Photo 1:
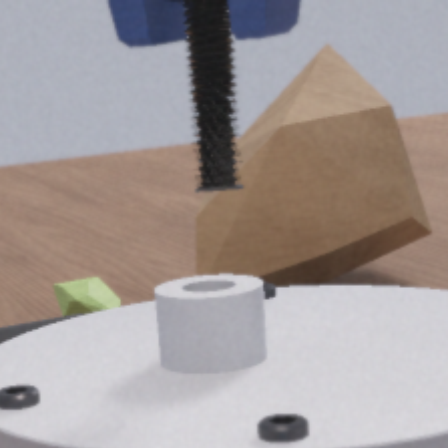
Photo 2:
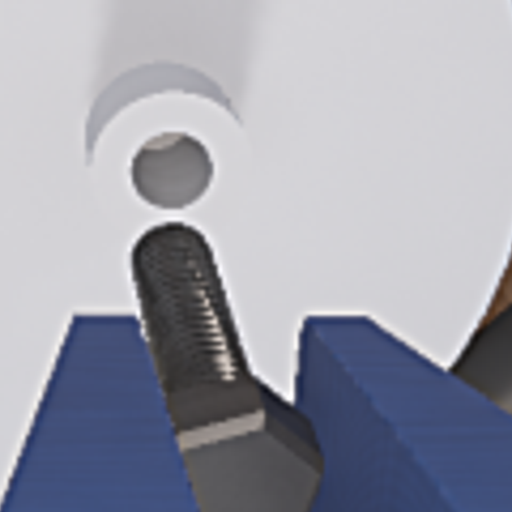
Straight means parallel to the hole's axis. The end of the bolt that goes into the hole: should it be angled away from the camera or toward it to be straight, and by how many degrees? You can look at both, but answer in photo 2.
Away from the camera, 8°

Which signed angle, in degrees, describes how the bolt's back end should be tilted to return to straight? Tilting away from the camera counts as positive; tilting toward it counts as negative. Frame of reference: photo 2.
-8°

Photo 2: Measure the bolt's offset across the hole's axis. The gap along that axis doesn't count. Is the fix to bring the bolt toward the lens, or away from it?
Toward the lens, 3 mm.

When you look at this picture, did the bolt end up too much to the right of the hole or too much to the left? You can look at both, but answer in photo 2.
left

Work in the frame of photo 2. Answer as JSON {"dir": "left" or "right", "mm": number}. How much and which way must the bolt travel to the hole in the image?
{"dir": "right", "mm": 3}
